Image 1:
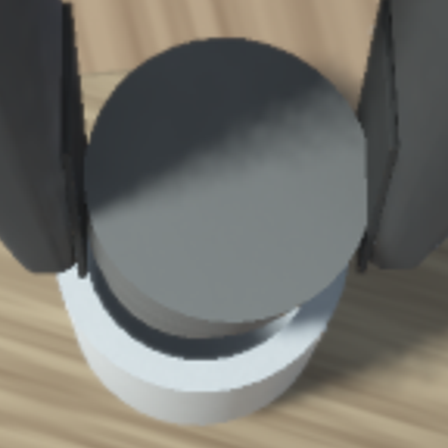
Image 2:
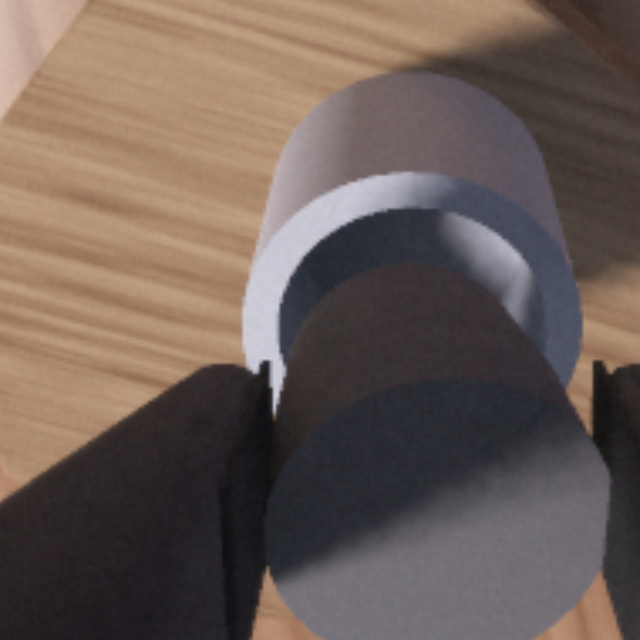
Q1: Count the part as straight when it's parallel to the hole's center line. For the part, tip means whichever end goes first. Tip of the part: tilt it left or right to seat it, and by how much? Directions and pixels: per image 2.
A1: Right by 6°
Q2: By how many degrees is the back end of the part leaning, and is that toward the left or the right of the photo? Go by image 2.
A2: 6°, toward the right.
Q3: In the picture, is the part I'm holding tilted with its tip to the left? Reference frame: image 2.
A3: Yes
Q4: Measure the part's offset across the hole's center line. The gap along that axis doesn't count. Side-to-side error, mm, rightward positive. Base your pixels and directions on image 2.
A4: -1 mm
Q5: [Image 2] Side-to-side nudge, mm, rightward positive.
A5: 1 mm
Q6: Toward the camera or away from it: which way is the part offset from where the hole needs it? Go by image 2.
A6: Away
